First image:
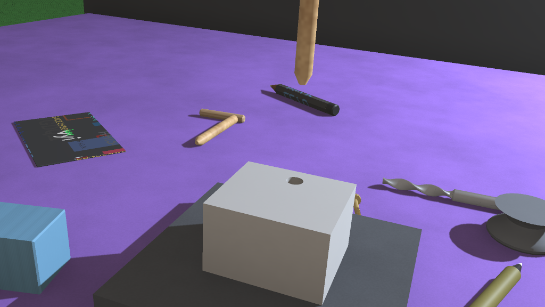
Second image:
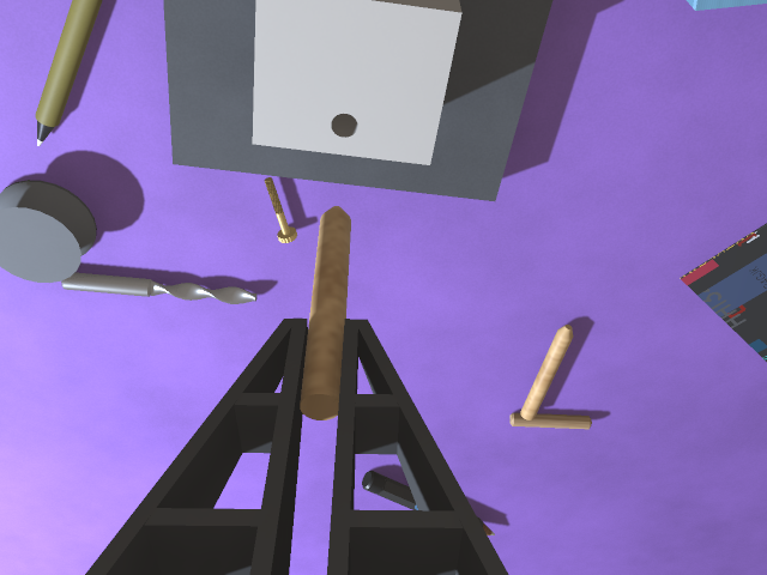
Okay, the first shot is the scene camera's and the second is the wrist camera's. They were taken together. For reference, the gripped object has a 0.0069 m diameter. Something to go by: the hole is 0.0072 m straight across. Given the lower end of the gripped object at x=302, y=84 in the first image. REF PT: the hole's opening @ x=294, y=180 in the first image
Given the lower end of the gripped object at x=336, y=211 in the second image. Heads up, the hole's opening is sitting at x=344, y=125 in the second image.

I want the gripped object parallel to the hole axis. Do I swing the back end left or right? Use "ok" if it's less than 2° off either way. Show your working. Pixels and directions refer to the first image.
Tip at x=302, y=84
30 mm back along its center line: x=309, y=3
If it were straight, that would be at x=309, y=3
The difference has a component of 0.0 px left
At about 2.77 px/mm, that's 0.0 / 2.77 = 0.0 mm
Its back end leans asin(0.0 / 30) = 0° that way
Answer: ok
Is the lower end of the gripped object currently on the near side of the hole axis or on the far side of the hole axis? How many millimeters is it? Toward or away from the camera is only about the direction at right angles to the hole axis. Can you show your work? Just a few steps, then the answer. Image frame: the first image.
The first image: tip at x=302, y=84, hole at x=294, y=180
The second image: tip at x=336, y=211, hole at x=344, y=125
Let g be the gap along the axis, d the offset away from the first image's camera, and s the offset to the right in the first image
s ≈ -0.2 mm
In the first image it looks 37.2 mm out along the axis: 0.9 g + 0.44 d = 37.2
In the second image it looks 18.9 mm out along the axis: 0.48 g + 0.85 d + 0.22 s = 18.9
Solving: g = 42.0 mm, d = -1.5 mm
Answer: 1.5 mm to the near side
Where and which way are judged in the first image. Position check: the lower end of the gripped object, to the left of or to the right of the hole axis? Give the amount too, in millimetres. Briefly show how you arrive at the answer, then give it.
Tip at x=302, y=84, hole at x=294, y=180
Gap along the axis ≈ 42.2 mm
Pushed straight in, it lands at x=294, y=182
Its miss has a component of 0.5 px left
Scale that way ≈ 2.39 px/mm
Offset = 0.5 / 2.39 = 0.2 mm
Answer: 0.2 mm left
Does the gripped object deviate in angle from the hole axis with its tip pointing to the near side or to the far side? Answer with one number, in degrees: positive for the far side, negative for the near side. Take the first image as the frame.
0
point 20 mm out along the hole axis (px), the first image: x=298, y=136
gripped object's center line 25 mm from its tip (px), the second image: x=330, y=283
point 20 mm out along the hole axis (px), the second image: x=341, y=164
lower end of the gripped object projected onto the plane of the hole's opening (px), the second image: x=344, y=120
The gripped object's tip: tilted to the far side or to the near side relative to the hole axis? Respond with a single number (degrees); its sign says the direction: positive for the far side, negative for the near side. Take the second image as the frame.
0
